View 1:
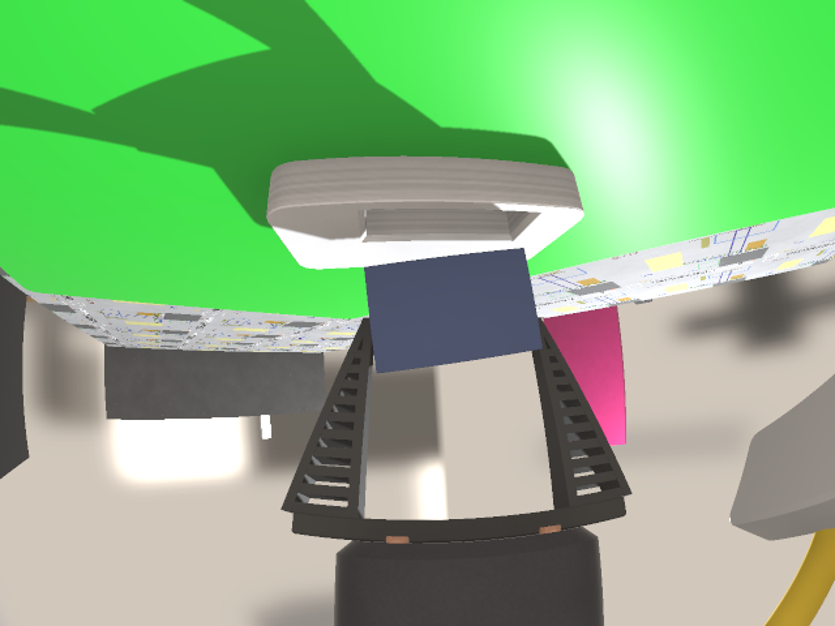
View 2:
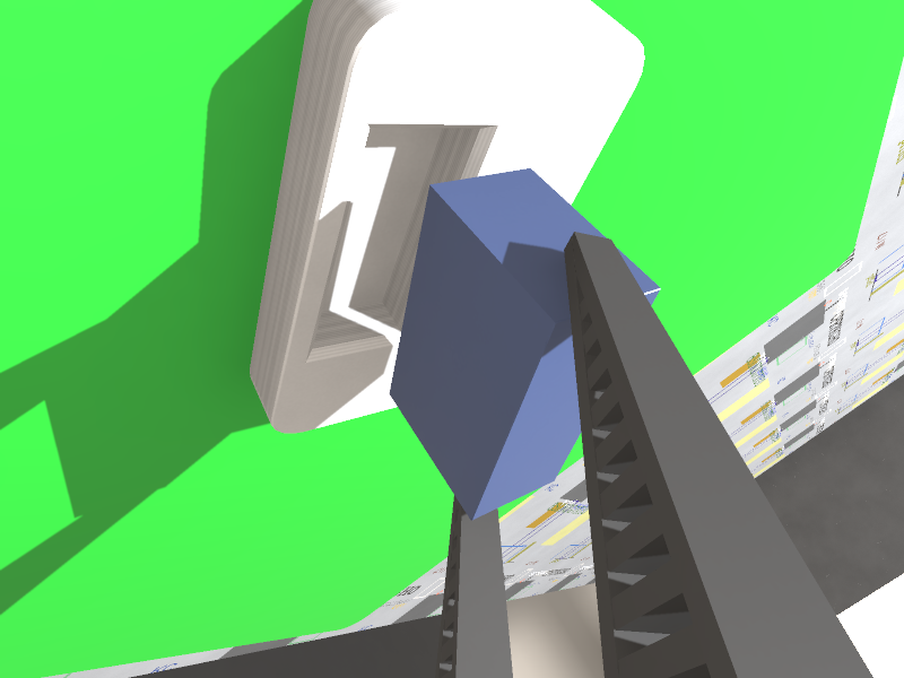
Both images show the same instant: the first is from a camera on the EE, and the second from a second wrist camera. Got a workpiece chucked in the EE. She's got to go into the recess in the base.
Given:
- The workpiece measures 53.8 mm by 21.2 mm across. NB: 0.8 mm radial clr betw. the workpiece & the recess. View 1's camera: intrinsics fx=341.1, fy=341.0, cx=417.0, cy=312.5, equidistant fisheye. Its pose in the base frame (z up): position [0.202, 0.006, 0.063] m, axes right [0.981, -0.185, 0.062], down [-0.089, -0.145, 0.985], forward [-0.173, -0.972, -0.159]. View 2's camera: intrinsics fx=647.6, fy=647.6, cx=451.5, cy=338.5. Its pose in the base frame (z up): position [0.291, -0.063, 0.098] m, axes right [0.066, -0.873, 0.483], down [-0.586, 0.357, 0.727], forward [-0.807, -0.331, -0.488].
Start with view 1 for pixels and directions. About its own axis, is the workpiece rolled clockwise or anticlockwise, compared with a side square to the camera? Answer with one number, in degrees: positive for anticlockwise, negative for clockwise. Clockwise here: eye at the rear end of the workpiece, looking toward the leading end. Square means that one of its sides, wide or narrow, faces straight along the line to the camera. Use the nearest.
-7

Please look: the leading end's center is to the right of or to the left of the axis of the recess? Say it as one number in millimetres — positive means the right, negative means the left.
-2

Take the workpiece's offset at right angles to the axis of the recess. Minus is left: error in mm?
-2 mm

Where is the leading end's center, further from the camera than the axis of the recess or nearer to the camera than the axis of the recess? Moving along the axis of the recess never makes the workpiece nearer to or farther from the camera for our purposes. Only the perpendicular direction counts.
further

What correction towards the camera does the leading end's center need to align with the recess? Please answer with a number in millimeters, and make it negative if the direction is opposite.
+8

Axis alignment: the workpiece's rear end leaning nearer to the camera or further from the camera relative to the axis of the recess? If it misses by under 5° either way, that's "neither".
neither

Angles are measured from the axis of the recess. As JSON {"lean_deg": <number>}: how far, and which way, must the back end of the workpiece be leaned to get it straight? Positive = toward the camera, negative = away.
{"lean_deg": 2}

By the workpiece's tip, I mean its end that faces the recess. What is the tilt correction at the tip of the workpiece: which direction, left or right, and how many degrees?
Right, 4°

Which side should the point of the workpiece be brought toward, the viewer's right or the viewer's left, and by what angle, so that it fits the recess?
The viewer's right, 4°

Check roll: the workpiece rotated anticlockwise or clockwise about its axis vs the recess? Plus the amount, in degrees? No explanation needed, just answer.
anticlockwise, 6°
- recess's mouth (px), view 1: [447, 226]
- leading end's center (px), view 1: [443, 264]
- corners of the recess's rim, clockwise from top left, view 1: [364, 212], [534, 214], [510, 239], [366, 240]
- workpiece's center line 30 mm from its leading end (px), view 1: [456, 349]
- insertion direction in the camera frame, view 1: [-0.06, -0.99, 0.16]
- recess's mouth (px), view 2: [392, 255]
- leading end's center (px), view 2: [451, 292]
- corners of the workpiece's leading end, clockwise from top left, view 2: [429, 183], [529, 167], [467, 366], [388, 393]
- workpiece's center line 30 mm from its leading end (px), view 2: [539, 400]
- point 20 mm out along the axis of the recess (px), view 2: [439, 327]
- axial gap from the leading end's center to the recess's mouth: 11 mm
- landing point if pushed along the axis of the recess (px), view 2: [425, 254]
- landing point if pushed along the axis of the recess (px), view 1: [441, 235]
